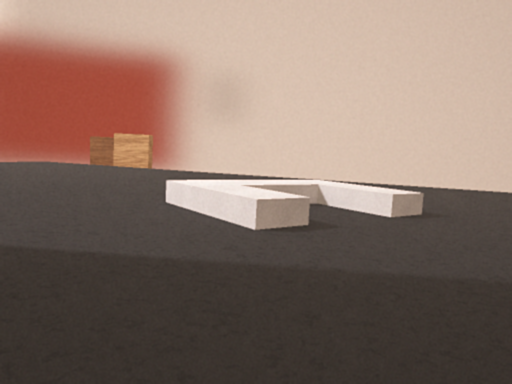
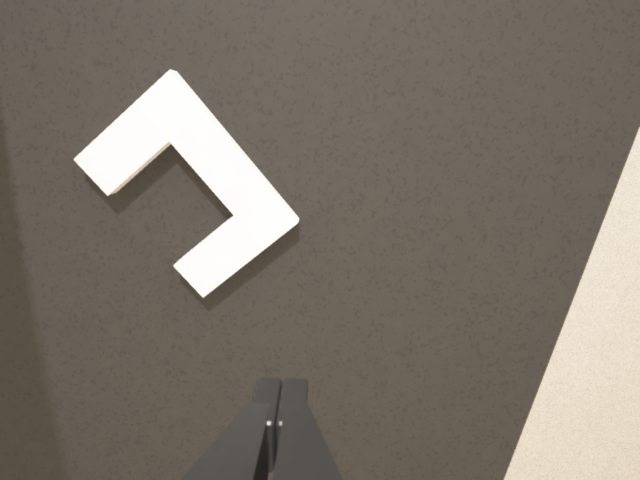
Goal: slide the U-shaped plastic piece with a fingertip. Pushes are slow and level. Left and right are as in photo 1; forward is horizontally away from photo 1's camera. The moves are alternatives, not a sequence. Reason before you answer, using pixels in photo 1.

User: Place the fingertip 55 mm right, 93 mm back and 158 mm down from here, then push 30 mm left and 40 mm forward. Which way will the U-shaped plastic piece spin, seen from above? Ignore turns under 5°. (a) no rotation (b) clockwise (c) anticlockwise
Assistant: Center of mass: [287, 195]
Path: [490, 216] to [392, 201]
Looking along the push, its line passes 50 mm right of the center of mass.
Pushing on the right turns it counterclockwise.
Answer: c

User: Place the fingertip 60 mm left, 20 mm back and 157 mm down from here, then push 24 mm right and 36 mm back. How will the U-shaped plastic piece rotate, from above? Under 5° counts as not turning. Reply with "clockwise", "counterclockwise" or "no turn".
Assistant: Center of mass: [287, 195]
Path: [237, 185] to [280, 194]
The line of the push goes through the center of mass.
That leaves almost no lever to turn it.
Answer: no turn

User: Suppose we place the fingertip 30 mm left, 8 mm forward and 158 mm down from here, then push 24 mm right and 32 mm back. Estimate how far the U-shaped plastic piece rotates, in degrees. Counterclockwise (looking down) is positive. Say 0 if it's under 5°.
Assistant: Center of mass: [287, 195]
Path: [281, 185] to [323, 191]
Looking along the push, its line passes 42 mm left of the center of mass.
Pushing on the left turns it clockwise.
Answer: -16
